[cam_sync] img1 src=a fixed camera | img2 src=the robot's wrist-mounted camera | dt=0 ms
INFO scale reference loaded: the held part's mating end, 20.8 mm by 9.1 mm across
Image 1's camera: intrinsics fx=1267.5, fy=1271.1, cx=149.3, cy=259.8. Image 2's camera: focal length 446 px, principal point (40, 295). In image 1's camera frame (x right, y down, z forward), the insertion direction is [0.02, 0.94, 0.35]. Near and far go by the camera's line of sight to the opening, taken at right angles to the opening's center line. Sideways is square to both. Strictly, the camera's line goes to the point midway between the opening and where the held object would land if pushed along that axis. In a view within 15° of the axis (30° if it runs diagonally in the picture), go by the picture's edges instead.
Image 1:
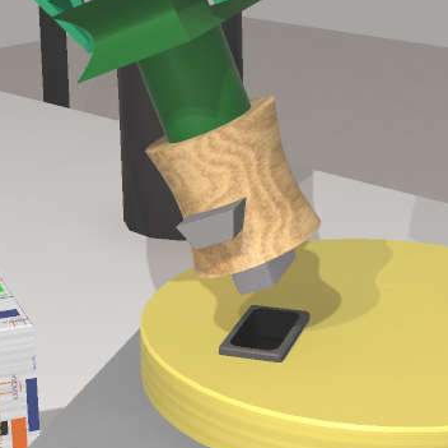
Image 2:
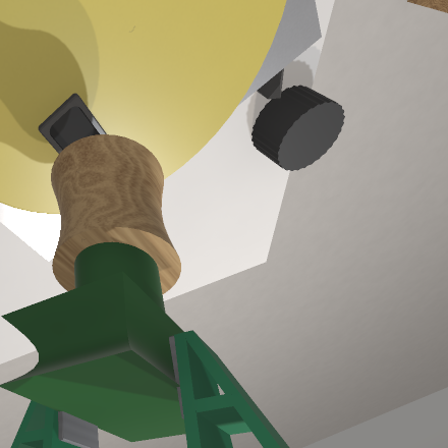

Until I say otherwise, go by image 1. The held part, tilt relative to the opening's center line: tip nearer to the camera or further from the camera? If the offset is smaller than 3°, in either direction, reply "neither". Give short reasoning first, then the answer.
If it were straight, the held part would be seen about 69° from end-on
It's seen about 76° from end-on
Its tail end leans 76 - 69 = 7° further from the camera, so its tip points nearer to the camera
Answer: nearer
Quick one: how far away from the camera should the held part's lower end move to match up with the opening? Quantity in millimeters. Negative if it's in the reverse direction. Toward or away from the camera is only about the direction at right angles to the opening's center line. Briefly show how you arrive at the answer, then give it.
Image 1: tip at (268, 275), opening at (265, 328)
Image 2: tip at (105, 165), opening at (82, 142)
Let g be the gap along the axis, d the offset away from image 1's camera, and s the offset to the right in image 1
s ≈ 0.6 mm
In image 1 it looks 12.0 mm out along the axis: 0.92 g + 0.4 d = 12.0
In image 2 it looks 9.4 mm out along the axis: 0.57 g - 0.79 d - 0.22 s = 9.4
Solving: g = 13.9 mm, d = -2.0 mm
Answer: +2.0
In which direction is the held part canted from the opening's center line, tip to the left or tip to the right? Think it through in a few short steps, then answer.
Tip at (268, 275)
50 mm back along its center line: (188, 68)
If it were straight, that would be at (271, 56)
The difference has a component of 83.6 px to the left
At about 4.63 px/mm, that's 83.6 / 4.63 = 18.1 mm
Its tail end leans asin(18.1 / 50) = 21° that way, so its tip points to the right
Answer: right
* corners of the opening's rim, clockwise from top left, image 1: (255, 307), (302, 312), (276, 351), (226, 345)
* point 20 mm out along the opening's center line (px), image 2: (108, 175)
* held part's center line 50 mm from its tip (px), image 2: (121, 317)
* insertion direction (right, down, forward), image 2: [-0.30, -0.68, 0.67]
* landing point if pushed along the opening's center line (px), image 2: (87, 144)
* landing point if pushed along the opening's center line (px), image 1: (268, 331)
